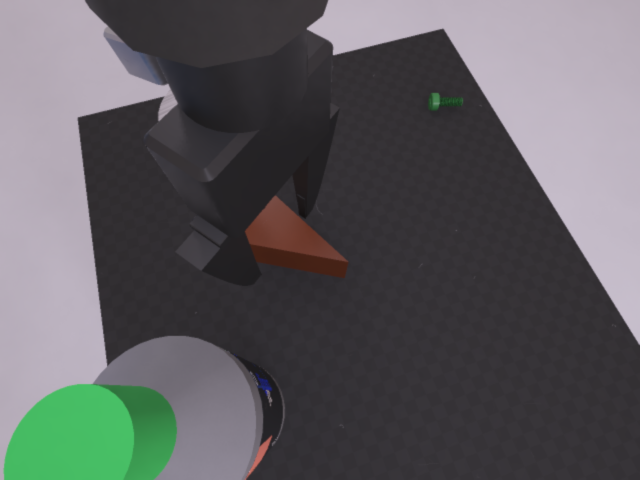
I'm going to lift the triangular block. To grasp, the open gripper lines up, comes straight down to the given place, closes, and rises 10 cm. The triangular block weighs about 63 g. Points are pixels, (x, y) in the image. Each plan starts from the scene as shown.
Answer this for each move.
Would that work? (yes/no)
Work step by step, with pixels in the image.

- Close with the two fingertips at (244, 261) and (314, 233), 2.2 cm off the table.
Way in: clear.
The fingers overlap it by 1.7 cm from their tips.
Width at the pads: 4.2 cm
Once gripped, the pads press on it about 15° from head-on.
Weight: about 63 g
Center of mass: (285, 240), 0.5 cm horizontally from the middle of where it's gripped
The pads can hold that.
Answer: yes

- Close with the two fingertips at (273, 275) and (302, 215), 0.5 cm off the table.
Way in: clear.
The fingers overlap it by 3.4 cm from their tips.
Width at the pads: 3.2 cm
Once gripped, the pads press on it about 15° from head-on.
Weight: about 63 g
Center of mass: (285, 240), 0.0 cm horizontally from the middle of where it's gripped
The pads can hold that.
Answer: yes

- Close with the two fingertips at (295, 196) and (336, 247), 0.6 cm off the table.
Way in: clear.
Between the pads: nothing. They close 0.9 cm to the side of it.
Answer: no

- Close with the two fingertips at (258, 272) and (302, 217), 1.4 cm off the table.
Way in: clear.
The fingers overlap it by 2.6 cm from their tips.
Width at the pads: 3.4 cm
Once gripped, the pads press on it about 15° from head-on.
Weight: about 63 g
Center of mass: (285, 240), 0.4 cm horizontally from the middle of where it's gripped
The pads can hold that.
Answer: yes

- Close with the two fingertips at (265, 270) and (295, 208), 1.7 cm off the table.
Way in: clear.
The fingers overlap it by 2.3 cm from their tips.
Width at the pads: 3.5 cm
Once gripped, the pads press on it about 15° from head-on.
Weight: about 63 g
Center of mass: (285, 240), 0.5 cm horizontally from the middle of where it's gripped
The pads can hold that.
Answer: yes

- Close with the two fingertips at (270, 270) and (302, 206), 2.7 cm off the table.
Way in: clear.
The fingers overlap it by 1.2 cm from their tips.
Width at the pads: 3.1 cm
Once gripped, the pads press on it about 15° from head-on.
Weight: about 63 g
Center of mass: (285, 240), 0.2 cm horizontally from the middle of where it's gripped
The pads can hold that.
Answer: yes
